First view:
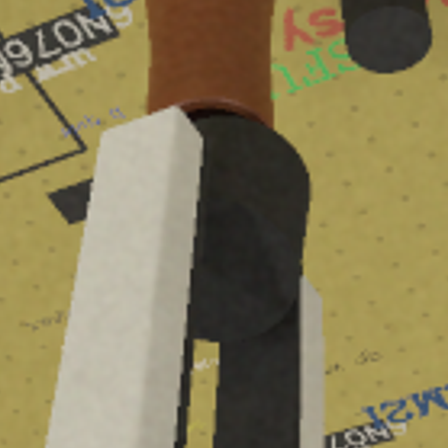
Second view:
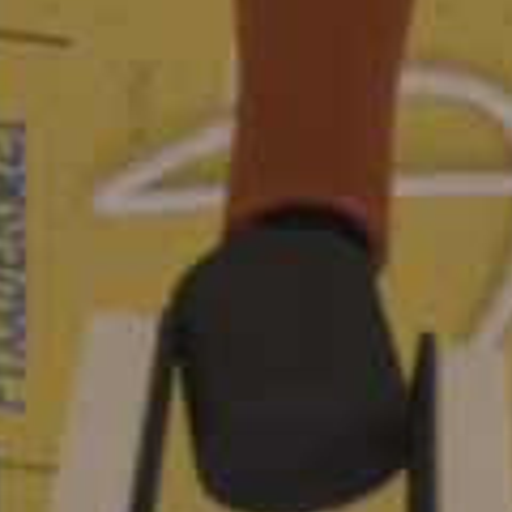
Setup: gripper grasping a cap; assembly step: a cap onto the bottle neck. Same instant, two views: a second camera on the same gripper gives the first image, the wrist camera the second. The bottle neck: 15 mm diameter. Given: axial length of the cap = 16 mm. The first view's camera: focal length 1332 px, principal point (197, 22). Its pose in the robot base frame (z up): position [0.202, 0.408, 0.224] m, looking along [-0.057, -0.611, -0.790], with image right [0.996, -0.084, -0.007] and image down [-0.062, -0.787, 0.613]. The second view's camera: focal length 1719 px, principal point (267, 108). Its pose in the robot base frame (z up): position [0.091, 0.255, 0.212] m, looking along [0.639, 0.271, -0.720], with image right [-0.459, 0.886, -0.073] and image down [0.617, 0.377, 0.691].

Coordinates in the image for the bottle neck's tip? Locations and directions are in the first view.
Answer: (210, 147)
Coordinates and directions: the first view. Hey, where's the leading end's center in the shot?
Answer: (230, 184)
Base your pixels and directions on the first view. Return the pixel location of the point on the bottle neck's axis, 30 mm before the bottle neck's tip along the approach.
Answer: (210, 359)
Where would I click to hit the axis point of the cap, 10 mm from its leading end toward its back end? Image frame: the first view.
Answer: (218, 235)
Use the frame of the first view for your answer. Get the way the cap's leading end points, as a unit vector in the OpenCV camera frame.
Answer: [0.15, -0.43, 0.89]
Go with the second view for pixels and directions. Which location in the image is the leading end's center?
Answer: (271, 297)
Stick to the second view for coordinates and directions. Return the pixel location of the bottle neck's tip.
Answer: (304, 252)
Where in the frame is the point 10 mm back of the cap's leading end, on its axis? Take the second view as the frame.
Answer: (293, 389)
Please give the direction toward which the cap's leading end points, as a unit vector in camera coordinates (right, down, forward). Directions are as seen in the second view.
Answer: [-0.17, -0.67, 0.72]
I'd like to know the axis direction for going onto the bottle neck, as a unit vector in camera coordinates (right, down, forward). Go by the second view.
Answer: [0.07, -0.69, 0.72]
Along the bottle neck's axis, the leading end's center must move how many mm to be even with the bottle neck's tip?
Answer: 4.4 mm
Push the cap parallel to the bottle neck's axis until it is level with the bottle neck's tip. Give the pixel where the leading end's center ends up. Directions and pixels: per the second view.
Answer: (275, 259)
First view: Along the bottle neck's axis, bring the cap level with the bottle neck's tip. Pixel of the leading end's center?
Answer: (230, 157)
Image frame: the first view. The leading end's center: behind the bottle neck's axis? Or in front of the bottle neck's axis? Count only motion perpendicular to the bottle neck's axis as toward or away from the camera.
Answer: behind
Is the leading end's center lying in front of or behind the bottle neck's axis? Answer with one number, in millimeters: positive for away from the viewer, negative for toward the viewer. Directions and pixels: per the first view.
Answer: 1.6
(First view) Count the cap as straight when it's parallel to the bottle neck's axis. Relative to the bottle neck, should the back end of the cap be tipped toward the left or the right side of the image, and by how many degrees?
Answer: Toward the right side, 8 degrees
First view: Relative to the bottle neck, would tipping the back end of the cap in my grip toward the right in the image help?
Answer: Yes
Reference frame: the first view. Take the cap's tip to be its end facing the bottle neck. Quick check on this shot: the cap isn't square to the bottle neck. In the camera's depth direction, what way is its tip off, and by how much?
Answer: Away from the camera, 12°
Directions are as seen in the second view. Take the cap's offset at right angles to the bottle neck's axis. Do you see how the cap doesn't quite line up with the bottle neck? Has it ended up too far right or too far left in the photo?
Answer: It's ended up too far left.
